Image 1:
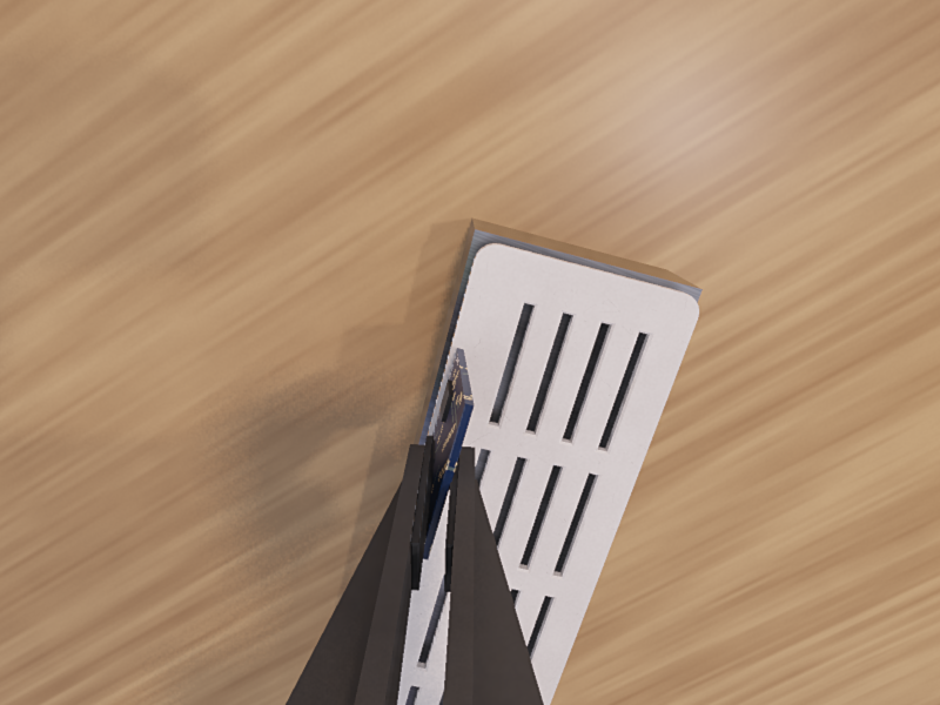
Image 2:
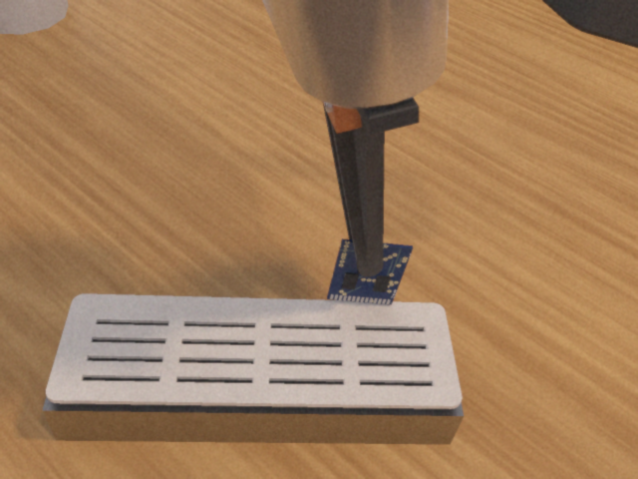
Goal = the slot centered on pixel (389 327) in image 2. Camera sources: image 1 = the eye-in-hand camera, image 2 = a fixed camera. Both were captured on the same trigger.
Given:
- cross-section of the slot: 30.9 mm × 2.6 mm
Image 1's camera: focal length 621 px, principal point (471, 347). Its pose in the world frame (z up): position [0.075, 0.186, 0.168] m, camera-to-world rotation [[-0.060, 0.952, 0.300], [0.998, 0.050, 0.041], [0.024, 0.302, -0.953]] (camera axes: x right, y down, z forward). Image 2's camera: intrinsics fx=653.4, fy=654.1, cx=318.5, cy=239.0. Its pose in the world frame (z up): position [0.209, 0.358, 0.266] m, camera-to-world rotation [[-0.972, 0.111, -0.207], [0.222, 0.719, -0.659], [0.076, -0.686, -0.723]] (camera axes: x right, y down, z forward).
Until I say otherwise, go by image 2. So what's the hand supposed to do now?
Tilt the held PCB's rear end 4° to the left, pivoting on its leading end. Shift the held PCB 16 mm to the right and 9 mm nearer to the camera. Then slide it straight in.
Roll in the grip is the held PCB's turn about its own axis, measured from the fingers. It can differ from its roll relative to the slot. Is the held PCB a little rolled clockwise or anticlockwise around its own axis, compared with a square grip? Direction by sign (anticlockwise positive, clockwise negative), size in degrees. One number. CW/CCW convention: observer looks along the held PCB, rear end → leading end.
-13
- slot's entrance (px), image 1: (511, 367)
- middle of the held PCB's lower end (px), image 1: (443, 408)
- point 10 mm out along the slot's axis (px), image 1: (515, 382)
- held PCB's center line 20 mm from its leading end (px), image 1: (444, 441)
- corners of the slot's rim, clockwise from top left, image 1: (524, 303), (535, 306), (498, 427), (488, 425)
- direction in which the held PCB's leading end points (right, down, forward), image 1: [-0.06, -0.24, 0.97]
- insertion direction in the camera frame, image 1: [-0.02, -0.30, 0.95]
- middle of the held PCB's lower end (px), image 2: (359, 301)
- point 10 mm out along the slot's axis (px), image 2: (393, 314)
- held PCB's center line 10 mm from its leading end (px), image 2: (363, 287)
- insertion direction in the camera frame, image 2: [-0.08, 0.69, 0.72]
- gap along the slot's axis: 2 mm
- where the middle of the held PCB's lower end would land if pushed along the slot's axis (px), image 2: (358, 303)
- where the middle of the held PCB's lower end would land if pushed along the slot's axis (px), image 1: (443, 405)
